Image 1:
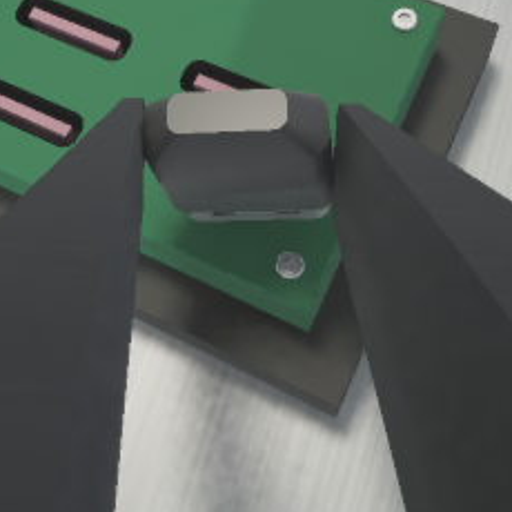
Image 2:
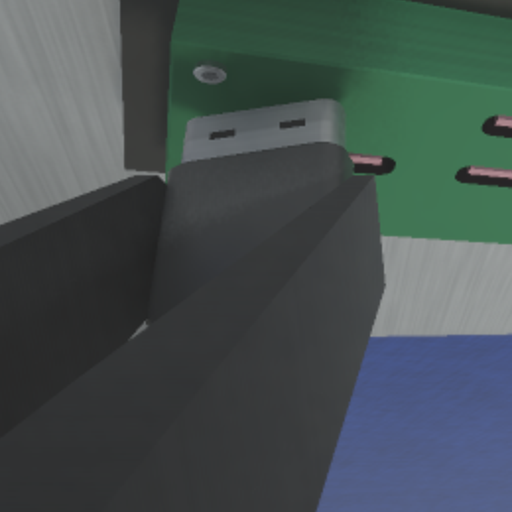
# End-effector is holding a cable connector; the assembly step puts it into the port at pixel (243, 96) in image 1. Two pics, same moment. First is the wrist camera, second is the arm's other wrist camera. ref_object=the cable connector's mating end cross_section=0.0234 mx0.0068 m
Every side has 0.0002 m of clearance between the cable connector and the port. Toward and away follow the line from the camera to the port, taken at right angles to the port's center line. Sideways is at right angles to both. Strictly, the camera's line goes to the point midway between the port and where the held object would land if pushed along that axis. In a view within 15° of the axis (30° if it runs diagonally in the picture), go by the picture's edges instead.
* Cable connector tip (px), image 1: [257, 200]
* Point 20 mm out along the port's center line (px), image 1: [235, 43]
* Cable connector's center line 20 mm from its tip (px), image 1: [243, 158]
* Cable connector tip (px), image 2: [267, 118]
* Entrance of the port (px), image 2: [326, 160]
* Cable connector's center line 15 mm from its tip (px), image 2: [260, 202]
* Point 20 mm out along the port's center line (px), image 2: [316, 265]
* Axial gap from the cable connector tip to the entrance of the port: 3 mm
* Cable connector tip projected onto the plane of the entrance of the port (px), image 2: [270, 101]
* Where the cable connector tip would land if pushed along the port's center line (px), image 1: [258, 206]

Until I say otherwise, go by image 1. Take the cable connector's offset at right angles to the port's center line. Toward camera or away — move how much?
20 mm away from the camera.

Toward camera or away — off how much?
20 mm toward the camera.

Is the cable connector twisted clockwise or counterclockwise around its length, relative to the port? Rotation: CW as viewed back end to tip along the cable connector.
Counterclockwise

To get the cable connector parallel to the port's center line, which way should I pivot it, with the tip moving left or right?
Left
